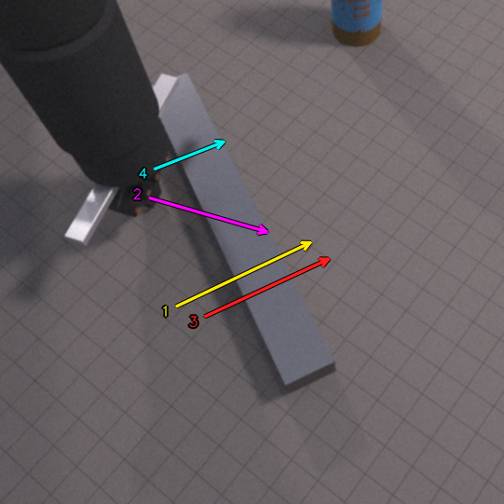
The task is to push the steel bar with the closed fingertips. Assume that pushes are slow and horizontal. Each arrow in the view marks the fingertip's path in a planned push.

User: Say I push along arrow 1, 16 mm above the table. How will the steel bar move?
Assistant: It slides, and turns counterclockwise by about 30° (seen from above).

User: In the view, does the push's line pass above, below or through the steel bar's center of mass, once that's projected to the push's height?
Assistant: Below it

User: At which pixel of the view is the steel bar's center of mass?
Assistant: (232, 217)

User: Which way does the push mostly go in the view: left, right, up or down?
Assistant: right

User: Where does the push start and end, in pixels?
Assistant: From (176, 306) to (310, 242)
